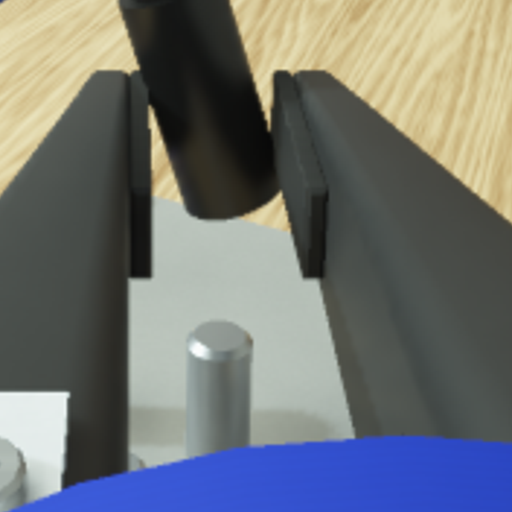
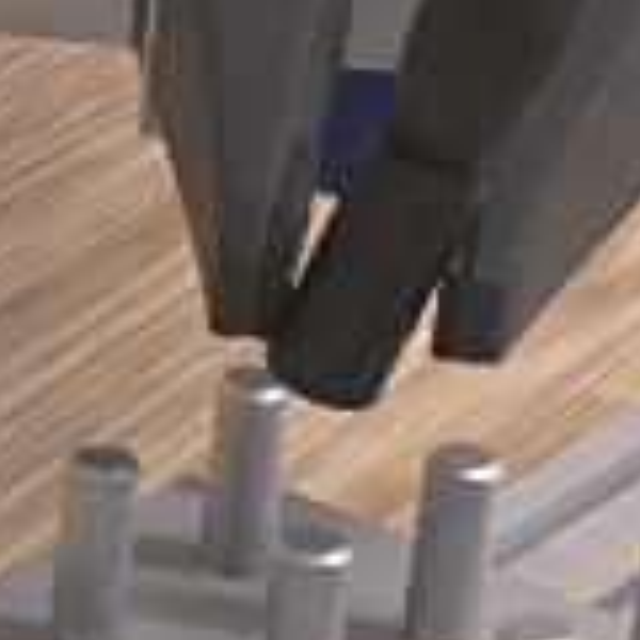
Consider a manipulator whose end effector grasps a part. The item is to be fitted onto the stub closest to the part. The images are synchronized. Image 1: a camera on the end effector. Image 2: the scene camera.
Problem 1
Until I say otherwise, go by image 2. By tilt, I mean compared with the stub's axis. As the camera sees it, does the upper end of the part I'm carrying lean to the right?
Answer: Yes
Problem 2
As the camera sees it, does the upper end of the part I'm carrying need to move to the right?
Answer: No
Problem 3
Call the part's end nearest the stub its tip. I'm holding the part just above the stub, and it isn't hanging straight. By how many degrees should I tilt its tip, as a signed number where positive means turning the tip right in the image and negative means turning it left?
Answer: 17°
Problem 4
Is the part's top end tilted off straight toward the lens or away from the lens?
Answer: Toward the lens, 3 degrees.
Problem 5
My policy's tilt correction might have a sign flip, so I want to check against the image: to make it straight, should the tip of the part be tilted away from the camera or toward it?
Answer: The tip should be tilted toward the camera.
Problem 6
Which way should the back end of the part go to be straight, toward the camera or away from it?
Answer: Away from the camera, by 3°.
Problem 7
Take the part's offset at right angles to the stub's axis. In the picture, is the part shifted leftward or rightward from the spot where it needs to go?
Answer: It's shifted leftward.
